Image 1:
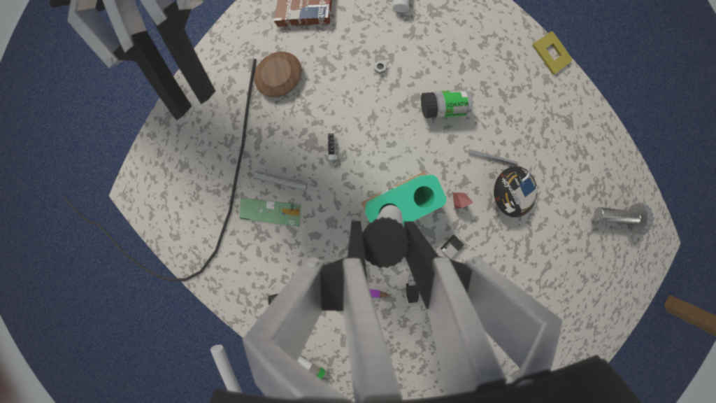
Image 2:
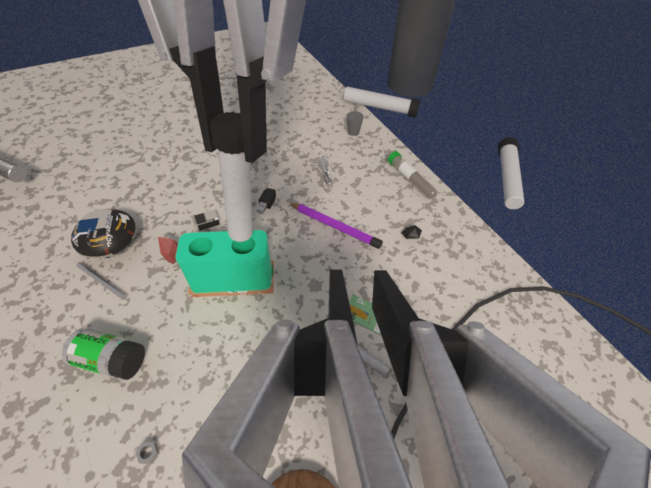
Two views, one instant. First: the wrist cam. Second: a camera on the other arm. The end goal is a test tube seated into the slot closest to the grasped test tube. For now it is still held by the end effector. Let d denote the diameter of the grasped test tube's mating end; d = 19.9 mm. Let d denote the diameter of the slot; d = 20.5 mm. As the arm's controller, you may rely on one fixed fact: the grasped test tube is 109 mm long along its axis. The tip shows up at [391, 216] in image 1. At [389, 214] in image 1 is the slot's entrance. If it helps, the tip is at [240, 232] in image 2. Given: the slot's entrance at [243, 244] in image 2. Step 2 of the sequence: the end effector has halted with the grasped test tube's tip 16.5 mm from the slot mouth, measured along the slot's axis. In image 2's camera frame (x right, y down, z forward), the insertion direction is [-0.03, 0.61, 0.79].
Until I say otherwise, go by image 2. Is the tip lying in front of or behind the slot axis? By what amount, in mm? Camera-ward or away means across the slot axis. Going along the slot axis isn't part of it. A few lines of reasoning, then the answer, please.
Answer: Tip at [240, 232], slot at [243, 244]
Gap along the axis ≈ 16.5 mm
Pushed straight in, it lands at [243, 244]
Its miss has a component of 0.1 px away from the viewer
Scale that way ≈ 0.9 px/mm
Offset = 0.1 / 0.9 = 0.1 mm
So: Behind, 0.1 mm
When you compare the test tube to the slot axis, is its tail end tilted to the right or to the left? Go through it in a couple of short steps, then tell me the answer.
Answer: Tip at [240, 232]
50 mm back along its center line: [237, 191]
If it were straight, that would be at [230, 189]
The difference has a component of 6.2 px to the right
At about 1.4 px/mm, that's 6.2 / 1.4 = 4.4 mm
Its tail end leans asin(4.4 / 50) = 5° that way, so its tip points to the left
So: Right
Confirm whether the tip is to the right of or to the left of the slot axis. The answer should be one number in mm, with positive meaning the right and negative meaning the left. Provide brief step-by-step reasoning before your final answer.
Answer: Tip at [240, 232], slot at [243, 244]
Gap along the axis ≈ 16.5 mm
Pushed straight in, it lands at [243, 244]
Its miss has a component of 0.1 px to the right
Scale that way ≈ 1.18 px/mm
Offset = 0.1 / 1.18 = 0.1 mm
So: +0.1
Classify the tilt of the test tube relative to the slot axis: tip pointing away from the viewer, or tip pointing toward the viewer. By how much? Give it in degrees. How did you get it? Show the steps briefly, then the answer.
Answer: Tip at [240, 232]
50 mm back along its center line: [237, 191]
If it were straight, that would be at [230, 189]
The difference has a component of 3.7 px toward the viewer
At about 0.95 px/mm, that's 3.7 / 0.95 = 3.9 mm
Its tail end leans asin(3.9 / 50) = 4° that way, so its tip points away from the viewer
So: Away, 4°
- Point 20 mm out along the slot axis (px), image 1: [391, 216]
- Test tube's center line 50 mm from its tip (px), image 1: [388, 225]
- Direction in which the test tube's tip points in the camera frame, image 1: [0.15, -0.08, 0.99]
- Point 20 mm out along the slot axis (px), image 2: [239, 230]
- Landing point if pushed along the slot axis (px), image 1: [389, 214]
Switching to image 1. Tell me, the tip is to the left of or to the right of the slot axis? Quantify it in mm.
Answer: 0.0 mm
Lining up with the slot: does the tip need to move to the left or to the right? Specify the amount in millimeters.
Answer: 0.0 mm
